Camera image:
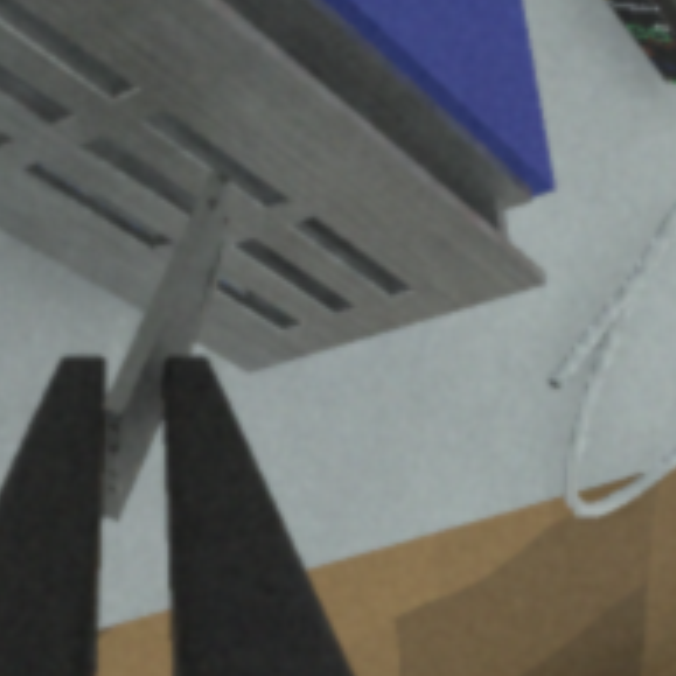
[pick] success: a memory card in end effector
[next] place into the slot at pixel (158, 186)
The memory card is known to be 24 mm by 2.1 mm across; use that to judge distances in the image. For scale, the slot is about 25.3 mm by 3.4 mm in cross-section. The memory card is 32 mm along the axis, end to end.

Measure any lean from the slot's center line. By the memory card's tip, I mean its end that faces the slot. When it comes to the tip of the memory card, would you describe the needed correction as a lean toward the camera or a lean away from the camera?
Toward
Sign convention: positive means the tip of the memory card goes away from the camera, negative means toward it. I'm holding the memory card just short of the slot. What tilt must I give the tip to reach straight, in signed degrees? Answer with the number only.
-8
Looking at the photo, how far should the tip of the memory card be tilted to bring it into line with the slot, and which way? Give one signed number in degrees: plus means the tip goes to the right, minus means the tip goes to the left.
-21°
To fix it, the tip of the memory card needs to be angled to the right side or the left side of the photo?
It needs to be angled to the left side.
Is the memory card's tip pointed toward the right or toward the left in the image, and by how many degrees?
Toward the right, 21°
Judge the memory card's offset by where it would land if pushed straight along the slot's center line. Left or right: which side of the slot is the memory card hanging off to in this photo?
right
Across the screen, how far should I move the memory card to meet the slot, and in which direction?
6.5 mm to the left
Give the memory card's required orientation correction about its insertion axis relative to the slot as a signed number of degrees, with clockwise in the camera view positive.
-38°
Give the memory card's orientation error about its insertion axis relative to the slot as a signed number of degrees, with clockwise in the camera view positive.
38°
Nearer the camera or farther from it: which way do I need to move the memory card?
Farther from it.
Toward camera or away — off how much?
1.8 mm toward the camera.
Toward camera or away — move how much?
1.8 mm away from the camera.
